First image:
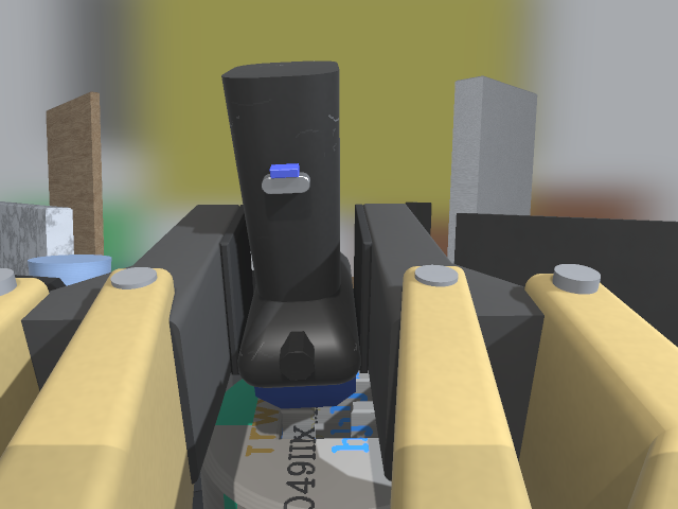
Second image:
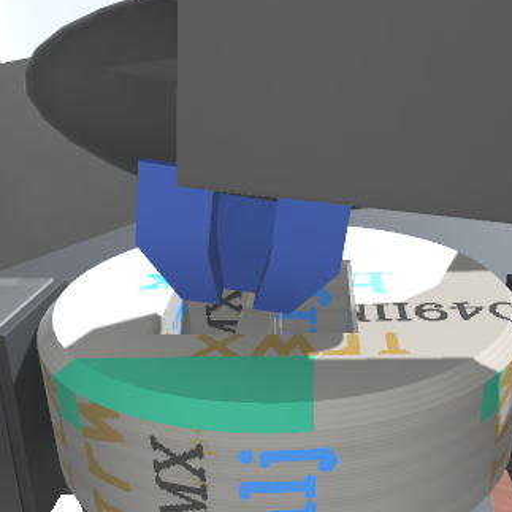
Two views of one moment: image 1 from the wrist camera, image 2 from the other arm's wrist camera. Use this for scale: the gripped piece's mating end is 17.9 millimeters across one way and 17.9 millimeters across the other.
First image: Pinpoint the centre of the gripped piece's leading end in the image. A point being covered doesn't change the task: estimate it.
(309, 389)
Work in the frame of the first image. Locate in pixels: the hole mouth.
(332, 405)
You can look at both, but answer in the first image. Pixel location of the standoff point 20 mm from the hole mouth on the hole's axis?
(332, 311)
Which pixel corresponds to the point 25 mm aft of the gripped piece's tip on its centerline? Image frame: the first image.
(300, 278)
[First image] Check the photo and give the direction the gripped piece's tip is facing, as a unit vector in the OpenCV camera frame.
[0.04, 0.90, 0.43]
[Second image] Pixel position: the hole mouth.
(260, 293)
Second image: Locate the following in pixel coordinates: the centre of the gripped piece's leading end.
(241, 284)
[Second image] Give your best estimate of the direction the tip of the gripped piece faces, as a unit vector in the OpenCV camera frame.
[-0.16, 0.87, 0.47]
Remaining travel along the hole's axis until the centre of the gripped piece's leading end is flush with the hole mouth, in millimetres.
2.9 mm
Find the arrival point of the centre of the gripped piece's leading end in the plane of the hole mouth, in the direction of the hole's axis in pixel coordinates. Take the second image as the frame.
(242, 310)
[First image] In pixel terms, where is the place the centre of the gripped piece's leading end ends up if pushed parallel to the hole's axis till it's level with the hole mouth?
(309, 401)
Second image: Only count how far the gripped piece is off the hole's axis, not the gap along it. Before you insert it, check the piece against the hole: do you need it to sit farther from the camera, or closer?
Farther
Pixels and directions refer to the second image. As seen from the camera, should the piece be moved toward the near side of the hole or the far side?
far
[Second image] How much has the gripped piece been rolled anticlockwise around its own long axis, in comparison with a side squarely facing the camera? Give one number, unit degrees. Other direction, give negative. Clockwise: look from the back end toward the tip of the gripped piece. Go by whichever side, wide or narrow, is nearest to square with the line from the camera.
-3
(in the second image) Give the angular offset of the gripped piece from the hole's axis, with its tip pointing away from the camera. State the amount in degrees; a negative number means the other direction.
4
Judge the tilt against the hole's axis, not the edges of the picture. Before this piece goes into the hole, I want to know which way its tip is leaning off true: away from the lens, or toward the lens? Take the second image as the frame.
Away from the lens
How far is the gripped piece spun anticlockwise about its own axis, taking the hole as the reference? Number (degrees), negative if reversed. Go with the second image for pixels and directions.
0
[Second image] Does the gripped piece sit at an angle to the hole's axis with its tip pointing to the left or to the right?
Left
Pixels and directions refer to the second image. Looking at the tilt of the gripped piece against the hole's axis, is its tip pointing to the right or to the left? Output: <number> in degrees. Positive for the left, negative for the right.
9
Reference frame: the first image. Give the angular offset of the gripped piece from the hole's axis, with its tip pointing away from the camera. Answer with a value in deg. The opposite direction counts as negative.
9
